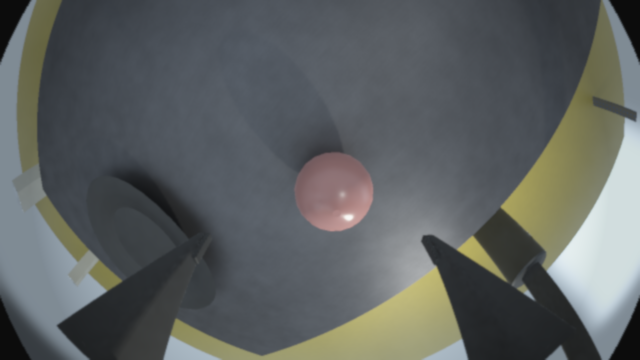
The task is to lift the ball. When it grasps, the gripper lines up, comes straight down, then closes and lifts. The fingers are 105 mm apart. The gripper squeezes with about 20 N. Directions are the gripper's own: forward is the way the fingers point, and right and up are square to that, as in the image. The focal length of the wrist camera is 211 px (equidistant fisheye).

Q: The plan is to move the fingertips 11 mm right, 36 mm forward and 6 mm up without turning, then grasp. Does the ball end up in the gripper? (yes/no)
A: yes

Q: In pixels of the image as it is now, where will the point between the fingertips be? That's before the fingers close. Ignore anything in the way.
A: (335, 193)

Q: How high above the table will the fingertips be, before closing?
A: 29 mm
